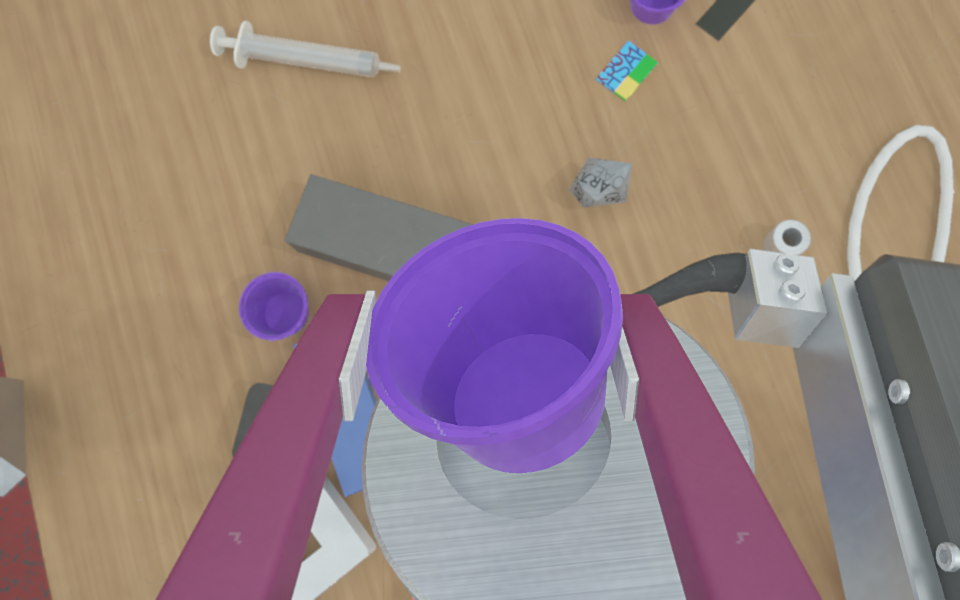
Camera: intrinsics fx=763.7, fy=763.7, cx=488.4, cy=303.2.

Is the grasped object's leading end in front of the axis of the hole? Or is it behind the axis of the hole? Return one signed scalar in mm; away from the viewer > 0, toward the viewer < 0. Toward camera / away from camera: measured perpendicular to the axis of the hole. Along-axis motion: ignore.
-10.0

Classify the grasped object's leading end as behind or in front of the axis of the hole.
in front

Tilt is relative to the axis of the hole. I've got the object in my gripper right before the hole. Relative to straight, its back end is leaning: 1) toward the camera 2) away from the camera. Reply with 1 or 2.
2

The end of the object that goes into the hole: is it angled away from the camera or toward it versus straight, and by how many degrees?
Toward the camera, 3°

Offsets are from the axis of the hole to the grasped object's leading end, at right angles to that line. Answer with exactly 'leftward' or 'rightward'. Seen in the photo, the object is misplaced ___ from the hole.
rightward

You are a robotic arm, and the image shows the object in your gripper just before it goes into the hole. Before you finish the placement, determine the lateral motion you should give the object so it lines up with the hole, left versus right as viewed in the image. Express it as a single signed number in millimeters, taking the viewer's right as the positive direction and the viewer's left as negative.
-1.5 mm

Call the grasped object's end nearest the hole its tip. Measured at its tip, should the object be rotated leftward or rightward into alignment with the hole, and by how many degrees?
Leftward, 9°

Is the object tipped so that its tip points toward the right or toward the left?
Its tip points toward the right.

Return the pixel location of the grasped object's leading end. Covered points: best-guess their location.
(526, 398)

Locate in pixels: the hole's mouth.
(522, 433)

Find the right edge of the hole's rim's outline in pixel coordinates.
(609, 418)

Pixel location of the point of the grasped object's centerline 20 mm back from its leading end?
(491, 324)

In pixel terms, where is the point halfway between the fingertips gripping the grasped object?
(488, 309)

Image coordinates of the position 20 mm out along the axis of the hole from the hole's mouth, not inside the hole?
(513, 382)

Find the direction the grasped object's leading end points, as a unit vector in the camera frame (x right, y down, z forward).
[0.27, 0.58, 0.77]

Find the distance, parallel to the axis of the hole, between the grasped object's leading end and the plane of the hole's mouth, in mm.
31.6 mm

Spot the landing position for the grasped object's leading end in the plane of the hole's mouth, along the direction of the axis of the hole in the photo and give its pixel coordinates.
(539, 480)
